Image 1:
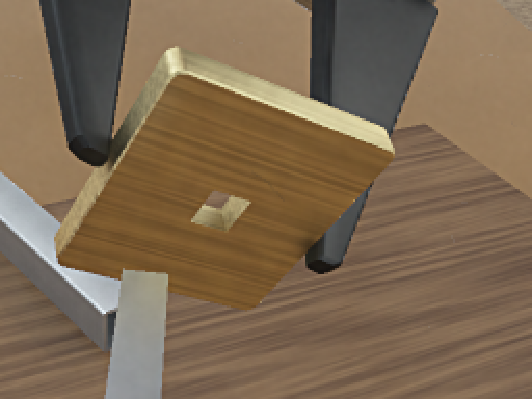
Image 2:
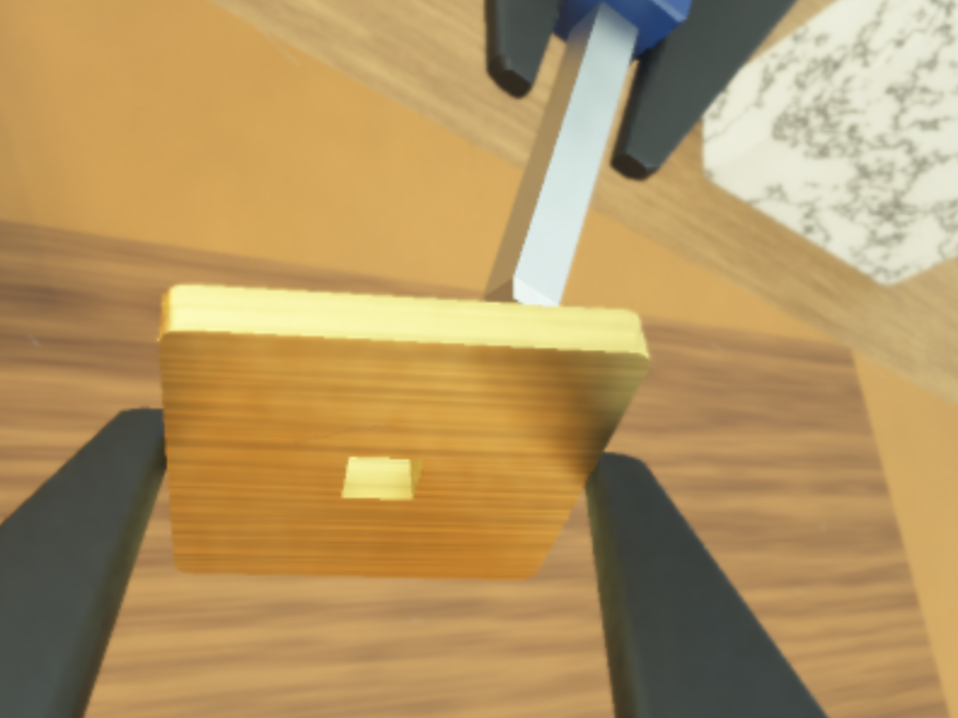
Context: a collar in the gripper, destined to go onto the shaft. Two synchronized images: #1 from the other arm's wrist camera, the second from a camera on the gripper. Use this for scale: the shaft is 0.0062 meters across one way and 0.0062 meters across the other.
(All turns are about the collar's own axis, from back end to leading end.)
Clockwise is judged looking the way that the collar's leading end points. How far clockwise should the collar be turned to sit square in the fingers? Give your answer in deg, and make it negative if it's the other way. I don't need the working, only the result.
-4.5
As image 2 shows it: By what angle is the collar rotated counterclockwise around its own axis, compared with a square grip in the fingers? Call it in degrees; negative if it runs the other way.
-4.5
